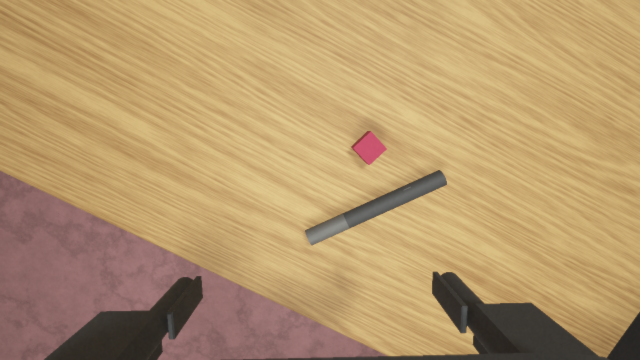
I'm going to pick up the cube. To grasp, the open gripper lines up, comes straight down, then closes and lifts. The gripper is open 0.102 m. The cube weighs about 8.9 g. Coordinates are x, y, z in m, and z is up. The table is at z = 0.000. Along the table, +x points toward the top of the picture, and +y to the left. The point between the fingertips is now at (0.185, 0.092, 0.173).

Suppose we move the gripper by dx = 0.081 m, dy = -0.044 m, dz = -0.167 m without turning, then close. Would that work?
No

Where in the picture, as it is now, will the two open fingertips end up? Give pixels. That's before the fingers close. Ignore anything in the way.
(309, 117) and (419, 115)

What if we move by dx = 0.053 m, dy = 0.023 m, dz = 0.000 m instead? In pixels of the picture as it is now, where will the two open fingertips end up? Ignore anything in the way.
(139, 168) and (383, 164)

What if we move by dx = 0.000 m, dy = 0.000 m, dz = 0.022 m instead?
(181, 314) and (452, 309)
